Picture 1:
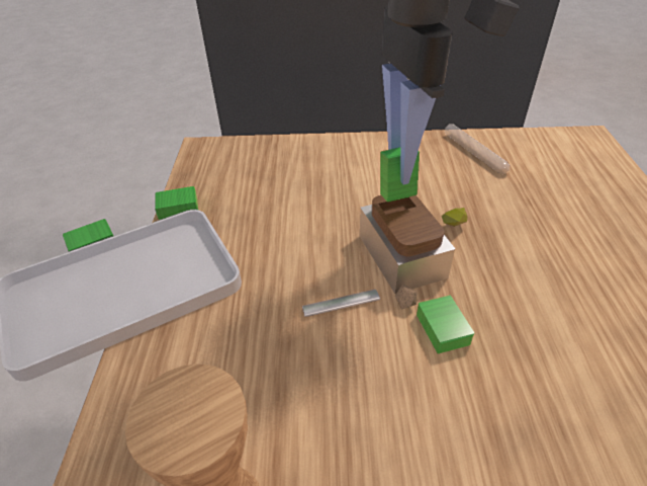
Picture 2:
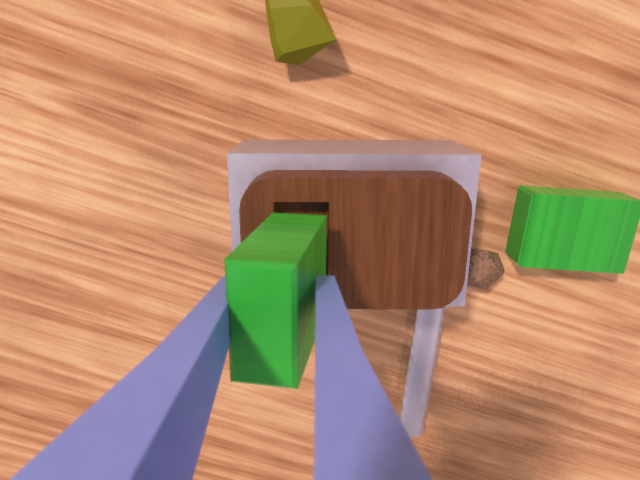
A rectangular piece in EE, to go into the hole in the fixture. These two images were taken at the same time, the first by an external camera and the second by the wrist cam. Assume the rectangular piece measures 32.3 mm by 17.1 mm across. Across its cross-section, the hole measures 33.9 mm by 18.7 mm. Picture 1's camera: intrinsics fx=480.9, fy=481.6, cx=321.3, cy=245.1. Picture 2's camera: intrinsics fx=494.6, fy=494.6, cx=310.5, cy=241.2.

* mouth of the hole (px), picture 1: (397, 205)
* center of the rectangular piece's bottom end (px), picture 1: (398, 195)
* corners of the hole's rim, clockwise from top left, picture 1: (377, 203), (408, 195), (416, 206), (385, 214)
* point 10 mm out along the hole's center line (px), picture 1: (398, 197)
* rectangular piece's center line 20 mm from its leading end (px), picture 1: (399, 177)
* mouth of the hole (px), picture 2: (301, 249)
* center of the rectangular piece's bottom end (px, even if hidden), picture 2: (300, 261)
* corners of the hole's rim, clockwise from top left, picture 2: (273, 201), (329, 202), (327, 294), (275, 294)
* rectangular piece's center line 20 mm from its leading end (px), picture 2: (286, 284)
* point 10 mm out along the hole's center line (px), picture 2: (300, 259)
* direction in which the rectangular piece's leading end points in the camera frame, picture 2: [0.18, -0.29, 0.94]
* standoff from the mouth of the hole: 12.0 mm
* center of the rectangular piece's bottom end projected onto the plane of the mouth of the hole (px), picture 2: (301, 249)
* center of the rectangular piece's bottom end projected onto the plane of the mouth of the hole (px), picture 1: (397, 205)
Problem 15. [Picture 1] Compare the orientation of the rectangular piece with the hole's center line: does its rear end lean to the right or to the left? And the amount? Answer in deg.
left, 4°
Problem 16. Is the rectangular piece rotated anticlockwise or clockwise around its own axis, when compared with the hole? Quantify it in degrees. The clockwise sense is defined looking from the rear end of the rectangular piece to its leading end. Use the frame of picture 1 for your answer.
0°
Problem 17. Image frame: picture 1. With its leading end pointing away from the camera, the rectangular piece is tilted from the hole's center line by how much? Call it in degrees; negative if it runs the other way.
-9
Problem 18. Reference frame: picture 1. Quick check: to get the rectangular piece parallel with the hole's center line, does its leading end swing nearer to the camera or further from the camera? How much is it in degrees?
further, 9°
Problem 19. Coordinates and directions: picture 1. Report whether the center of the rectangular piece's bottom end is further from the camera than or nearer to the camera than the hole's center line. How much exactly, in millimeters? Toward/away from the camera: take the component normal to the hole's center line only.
further, 0.1 mm
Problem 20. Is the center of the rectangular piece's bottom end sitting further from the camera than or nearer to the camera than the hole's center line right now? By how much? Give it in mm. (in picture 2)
nearer, 0.2 mm
